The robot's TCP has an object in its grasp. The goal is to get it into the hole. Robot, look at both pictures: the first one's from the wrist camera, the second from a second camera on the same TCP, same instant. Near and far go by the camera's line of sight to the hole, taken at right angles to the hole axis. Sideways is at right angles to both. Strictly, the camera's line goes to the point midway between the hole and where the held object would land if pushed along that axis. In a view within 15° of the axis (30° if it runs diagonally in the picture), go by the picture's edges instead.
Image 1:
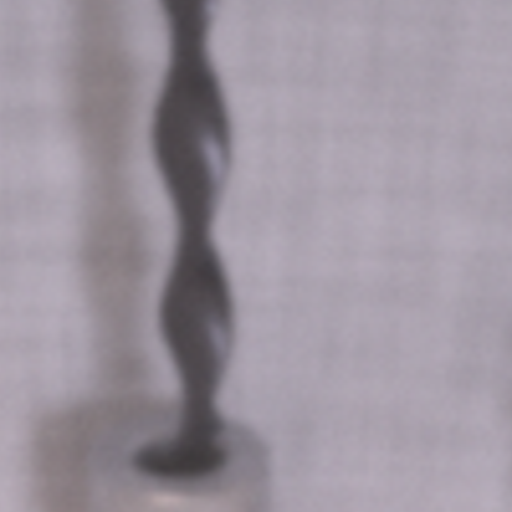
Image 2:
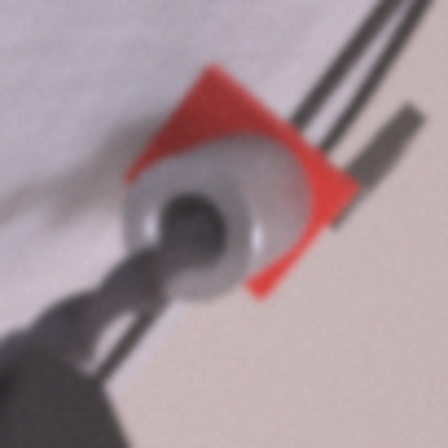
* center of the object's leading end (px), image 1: (199,436)
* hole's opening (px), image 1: (179,451)
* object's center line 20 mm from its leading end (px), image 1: (194,267)
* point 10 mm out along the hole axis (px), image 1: (177,370)
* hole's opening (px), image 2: (187,231)
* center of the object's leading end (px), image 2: (204,240)
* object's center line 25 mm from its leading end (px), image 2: (133,291)
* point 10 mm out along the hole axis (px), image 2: (159,247)
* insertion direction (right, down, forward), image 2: [0.47, -0.23, 0.85]
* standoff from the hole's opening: 0.36 cm
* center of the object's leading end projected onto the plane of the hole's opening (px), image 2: (213,235)
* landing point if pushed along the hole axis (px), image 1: (199,465)

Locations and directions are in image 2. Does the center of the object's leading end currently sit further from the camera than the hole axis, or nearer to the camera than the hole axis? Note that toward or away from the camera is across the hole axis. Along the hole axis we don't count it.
nearer

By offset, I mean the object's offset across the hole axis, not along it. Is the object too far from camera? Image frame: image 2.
No

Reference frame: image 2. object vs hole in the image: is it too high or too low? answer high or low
low

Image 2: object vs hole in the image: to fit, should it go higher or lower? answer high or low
high

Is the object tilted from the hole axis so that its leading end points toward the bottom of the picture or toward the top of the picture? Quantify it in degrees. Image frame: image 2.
2 deg up
